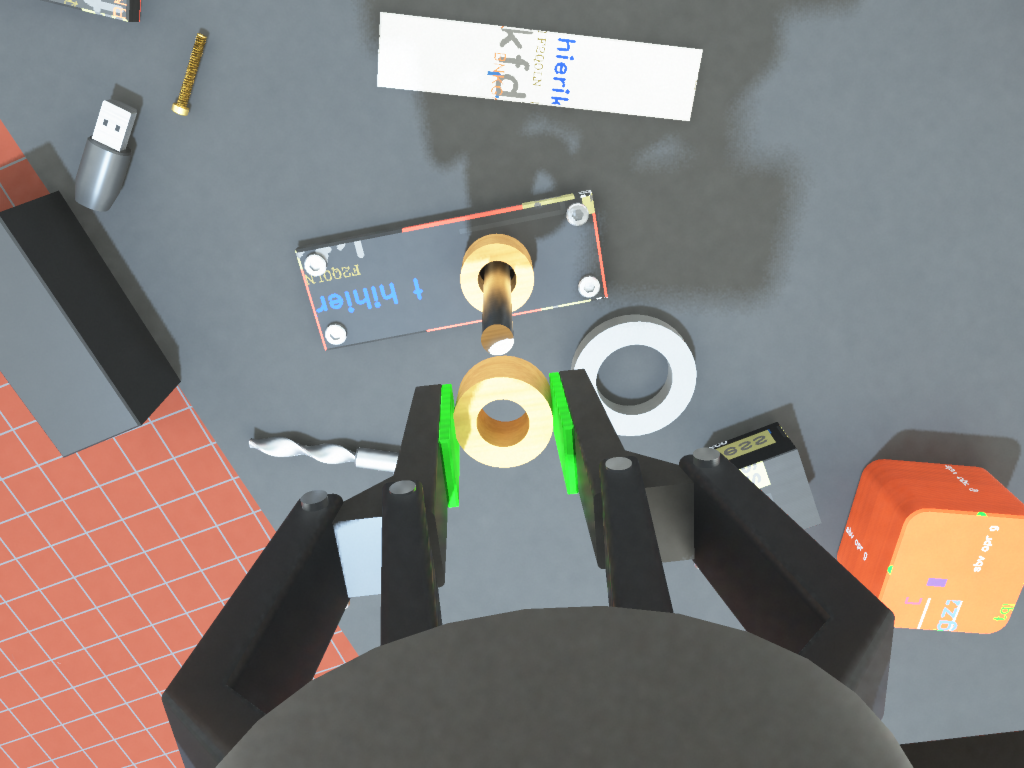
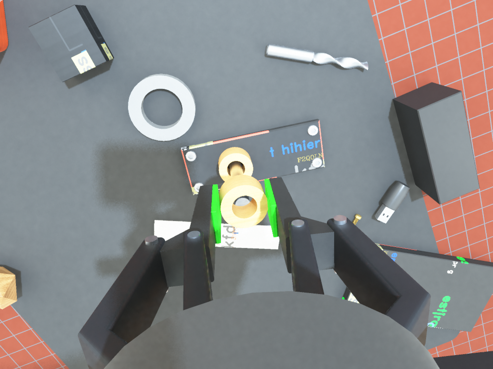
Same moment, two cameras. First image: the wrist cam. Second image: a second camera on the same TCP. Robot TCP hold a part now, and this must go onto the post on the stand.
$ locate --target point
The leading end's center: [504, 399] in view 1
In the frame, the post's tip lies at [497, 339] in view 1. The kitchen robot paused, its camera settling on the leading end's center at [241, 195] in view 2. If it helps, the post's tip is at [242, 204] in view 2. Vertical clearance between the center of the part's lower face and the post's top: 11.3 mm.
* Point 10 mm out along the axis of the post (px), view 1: [497, 354]
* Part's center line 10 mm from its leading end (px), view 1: [503, 417]
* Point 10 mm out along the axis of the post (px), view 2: [244, 213]
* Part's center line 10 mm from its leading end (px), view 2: [243, 204]
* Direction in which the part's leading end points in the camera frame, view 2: [-0.14, -0.39, 0.91]
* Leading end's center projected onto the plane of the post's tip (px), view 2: [239, 186]
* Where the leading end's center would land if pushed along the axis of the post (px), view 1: [504, 380]
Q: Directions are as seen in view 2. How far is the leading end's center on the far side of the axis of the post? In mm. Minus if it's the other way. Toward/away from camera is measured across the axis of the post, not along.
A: -10.8
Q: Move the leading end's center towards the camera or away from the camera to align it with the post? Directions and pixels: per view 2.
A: Away
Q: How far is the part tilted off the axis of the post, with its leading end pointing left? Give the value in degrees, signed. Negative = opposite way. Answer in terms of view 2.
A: 2
